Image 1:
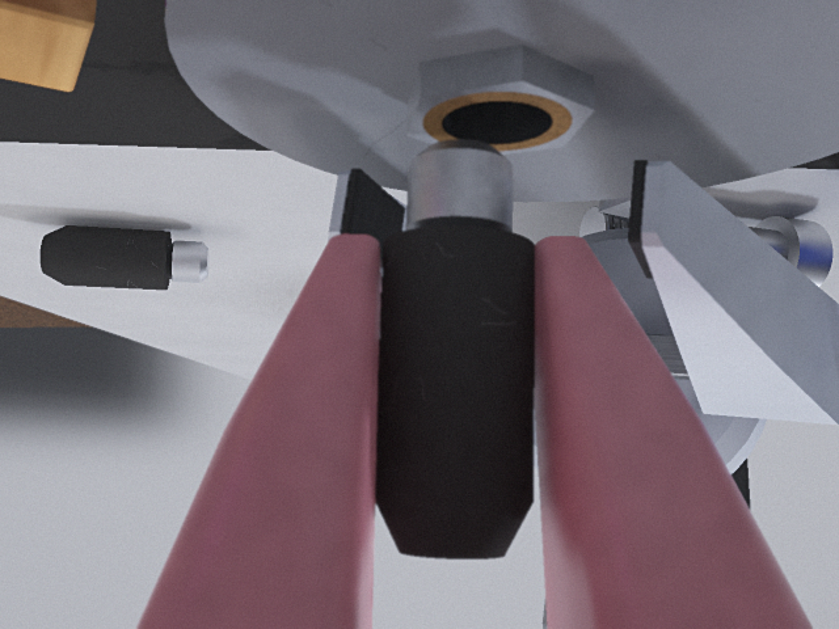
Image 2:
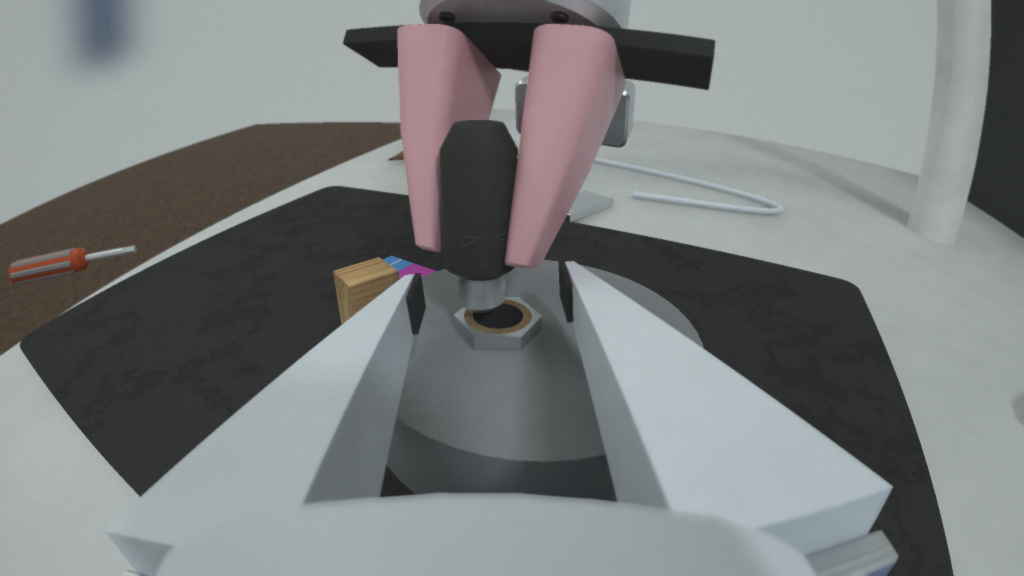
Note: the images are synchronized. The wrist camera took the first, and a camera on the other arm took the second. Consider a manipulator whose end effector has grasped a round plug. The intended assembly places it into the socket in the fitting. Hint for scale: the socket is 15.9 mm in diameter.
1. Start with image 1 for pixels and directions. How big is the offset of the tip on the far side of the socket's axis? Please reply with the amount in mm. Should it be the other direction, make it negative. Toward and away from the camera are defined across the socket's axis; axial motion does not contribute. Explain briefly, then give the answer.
Image 1: tip at (460, 153), socket at (496, 123)
Image 2: tip at (480, 304), socket at (497, 315)
Let g be the gap along the axis, d the offset away from image 1's camera, and s the offset to the right in image 1
s ≈ -5.2 mm
In image 1 it looks 4.1 mm out along the axis: 0.92 g + 0.39 d + 0.01 s = 4.1
In image 2 it looks 3.4 mm out along the axis: 0.86 g - 0.49 d - 0.16 s = 3.4
Solving: g = 3.9 mm, d = 1.5 mm
=> 1.5
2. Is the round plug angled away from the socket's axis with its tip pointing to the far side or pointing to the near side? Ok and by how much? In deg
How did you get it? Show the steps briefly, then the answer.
If it were straight, the round plug would be seen about 69° from end-on
It's seen about 69° from end-on
Its back end leans 69 - 69 = 0°
=> 0°
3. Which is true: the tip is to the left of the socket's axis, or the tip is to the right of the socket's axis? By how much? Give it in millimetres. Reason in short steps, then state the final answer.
Tip at (460, 153), socket at (496, 123)
Gap along the axis ≈ 3.8 mm
Pushed straight in, it lands at (461, 128)
Its miss has a component of 35.9 px left
Scale that way ≈ 6.95 px/mm
Offset = 35.9 / 6.95 = 5.2 mm
=> 5.2 mm left
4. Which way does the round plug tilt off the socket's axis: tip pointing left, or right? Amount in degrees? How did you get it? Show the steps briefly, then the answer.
Tip at (460, 153)
50 mm back along its center line: (452, 510)
If it were straight, that would be at (459, 510)
The difference has a component of 6.6 px left
At about 7.56 px/mm, that's 6.6 / 7.56 = 0.9 mm
Its back end leans asin(0.9 / 50) = 1° that way, so its tip points right
=> 1° right
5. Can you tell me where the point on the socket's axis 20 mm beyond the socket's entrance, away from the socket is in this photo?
(497, 259)
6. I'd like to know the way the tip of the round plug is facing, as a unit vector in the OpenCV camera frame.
[0.03, -0.98, 0.20]
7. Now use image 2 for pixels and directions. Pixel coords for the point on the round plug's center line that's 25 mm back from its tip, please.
(479, 228)
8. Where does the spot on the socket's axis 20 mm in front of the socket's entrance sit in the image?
(498, 257)
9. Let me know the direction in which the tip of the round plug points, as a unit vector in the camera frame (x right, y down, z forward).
[-0.01, 0.89, 0.46]
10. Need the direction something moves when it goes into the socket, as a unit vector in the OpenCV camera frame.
[-0.03, 0.88, 0.47]
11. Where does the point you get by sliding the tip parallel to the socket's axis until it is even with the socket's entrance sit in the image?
(480, 314)
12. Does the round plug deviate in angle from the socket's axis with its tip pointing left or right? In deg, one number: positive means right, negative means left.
1
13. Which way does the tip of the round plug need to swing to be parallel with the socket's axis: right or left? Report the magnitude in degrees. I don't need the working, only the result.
1° left
